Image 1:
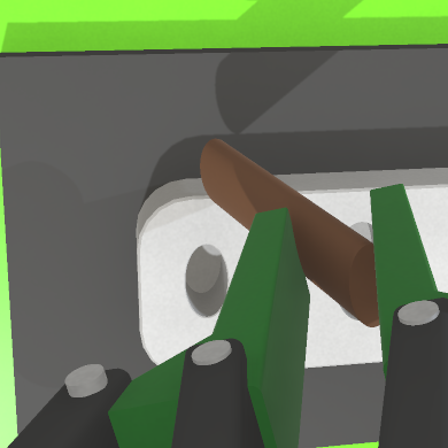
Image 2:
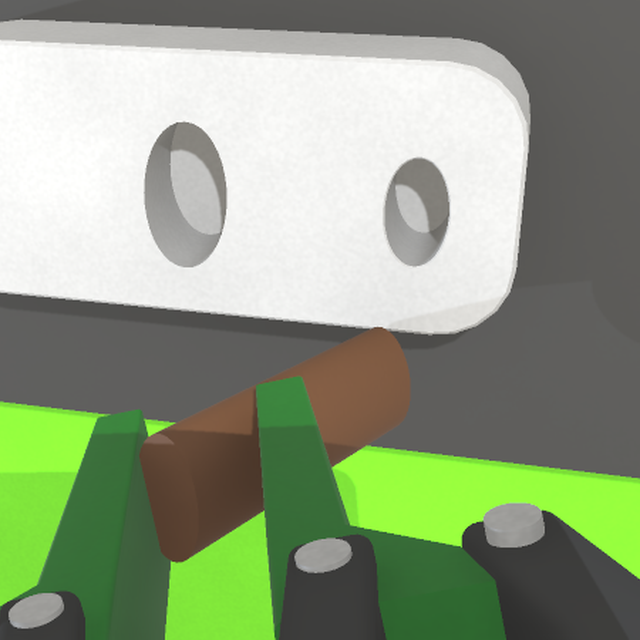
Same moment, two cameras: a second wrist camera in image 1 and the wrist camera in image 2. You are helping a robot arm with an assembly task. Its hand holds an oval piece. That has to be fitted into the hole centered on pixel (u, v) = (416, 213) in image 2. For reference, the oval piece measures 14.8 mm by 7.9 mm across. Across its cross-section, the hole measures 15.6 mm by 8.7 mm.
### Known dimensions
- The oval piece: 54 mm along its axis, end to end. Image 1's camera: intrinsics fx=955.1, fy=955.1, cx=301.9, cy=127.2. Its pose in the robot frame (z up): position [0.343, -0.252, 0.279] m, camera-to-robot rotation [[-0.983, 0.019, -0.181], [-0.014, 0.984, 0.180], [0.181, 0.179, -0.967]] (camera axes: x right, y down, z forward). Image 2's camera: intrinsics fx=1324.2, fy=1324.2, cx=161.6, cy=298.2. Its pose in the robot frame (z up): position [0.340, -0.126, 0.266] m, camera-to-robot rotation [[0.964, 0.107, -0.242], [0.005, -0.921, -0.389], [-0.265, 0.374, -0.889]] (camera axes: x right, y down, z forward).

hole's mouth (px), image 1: [206, 281]
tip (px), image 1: [219, 172]
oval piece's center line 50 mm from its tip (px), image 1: [357, 276]
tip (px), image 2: [384, 377]
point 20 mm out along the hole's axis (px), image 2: [401, 265]
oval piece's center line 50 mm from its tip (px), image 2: [187, 487]
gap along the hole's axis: 3.3 mm
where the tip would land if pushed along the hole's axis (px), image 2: [387, 367]
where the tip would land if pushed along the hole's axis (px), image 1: [217, 168]
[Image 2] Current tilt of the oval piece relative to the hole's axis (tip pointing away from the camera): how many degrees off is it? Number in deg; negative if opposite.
+4
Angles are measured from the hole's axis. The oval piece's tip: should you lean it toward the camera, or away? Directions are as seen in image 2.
toward
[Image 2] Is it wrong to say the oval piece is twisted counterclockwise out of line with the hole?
No
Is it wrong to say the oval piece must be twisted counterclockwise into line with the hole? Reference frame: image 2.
Yes
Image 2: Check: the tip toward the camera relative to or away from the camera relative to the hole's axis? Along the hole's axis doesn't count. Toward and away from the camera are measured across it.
away
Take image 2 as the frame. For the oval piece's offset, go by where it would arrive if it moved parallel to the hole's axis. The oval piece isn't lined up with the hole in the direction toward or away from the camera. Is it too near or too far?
Too far
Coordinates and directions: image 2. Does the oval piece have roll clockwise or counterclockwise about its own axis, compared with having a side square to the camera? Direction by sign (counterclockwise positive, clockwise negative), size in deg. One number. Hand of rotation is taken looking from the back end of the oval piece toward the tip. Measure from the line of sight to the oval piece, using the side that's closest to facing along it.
-26
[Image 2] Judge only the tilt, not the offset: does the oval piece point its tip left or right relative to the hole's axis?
right
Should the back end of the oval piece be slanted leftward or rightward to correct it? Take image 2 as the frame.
It should be slanted rightward.
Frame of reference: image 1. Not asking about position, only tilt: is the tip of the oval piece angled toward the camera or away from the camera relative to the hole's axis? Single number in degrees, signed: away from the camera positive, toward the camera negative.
-13
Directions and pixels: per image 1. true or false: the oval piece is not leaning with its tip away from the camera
true
